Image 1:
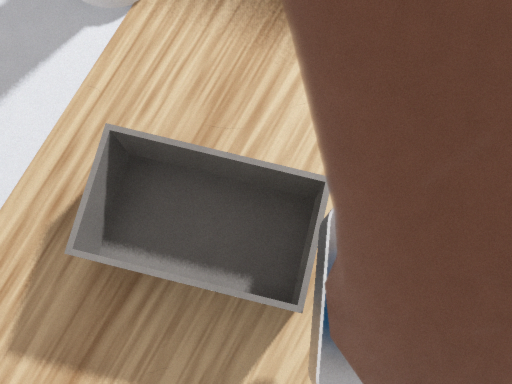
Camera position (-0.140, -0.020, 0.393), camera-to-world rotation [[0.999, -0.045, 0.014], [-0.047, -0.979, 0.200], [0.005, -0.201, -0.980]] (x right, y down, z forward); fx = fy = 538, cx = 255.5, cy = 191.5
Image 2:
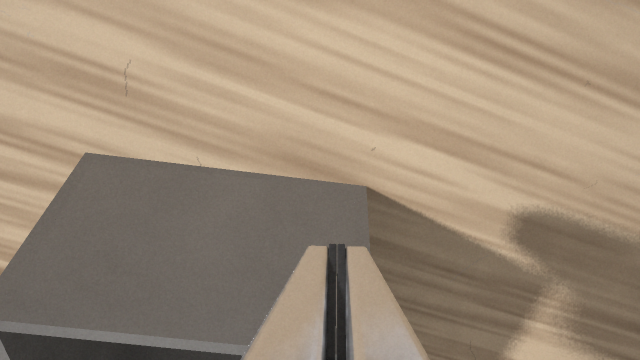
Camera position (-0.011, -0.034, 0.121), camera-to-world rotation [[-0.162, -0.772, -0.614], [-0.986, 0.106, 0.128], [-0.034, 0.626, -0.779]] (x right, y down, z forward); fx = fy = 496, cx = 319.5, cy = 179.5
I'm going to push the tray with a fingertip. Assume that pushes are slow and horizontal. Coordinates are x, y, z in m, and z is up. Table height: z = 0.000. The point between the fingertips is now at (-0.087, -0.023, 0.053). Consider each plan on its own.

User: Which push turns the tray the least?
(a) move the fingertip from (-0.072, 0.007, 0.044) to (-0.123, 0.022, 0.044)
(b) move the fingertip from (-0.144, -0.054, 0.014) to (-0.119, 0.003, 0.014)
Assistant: (a)
